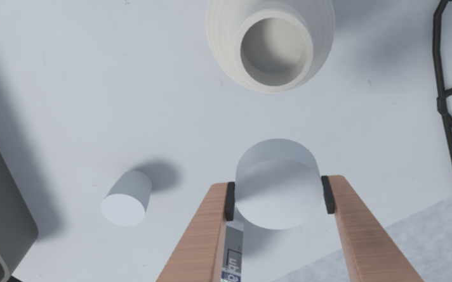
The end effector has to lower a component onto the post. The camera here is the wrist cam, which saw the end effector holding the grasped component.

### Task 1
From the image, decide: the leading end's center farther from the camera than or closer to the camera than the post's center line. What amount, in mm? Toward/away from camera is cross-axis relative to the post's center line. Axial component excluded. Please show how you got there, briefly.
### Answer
Leading end at x=277, y=174, post at x=274, y=53
Gap along the axis ≈ 2.5 mm
Pushed straight on, it lands at x=277, y=170
Its miss has a component of 115.8 px farther from the camera
Scale that way ≈ 2.63 px/mm
Offset = 115.8 / 2.63 = 44.0 mm
Answer: farther, 44.0 mm
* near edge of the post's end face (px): x=270, y=11
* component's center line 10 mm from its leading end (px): x=278, y=189
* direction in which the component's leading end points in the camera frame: [-0.09, -0.59, 0.80]
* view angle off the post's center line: 16°
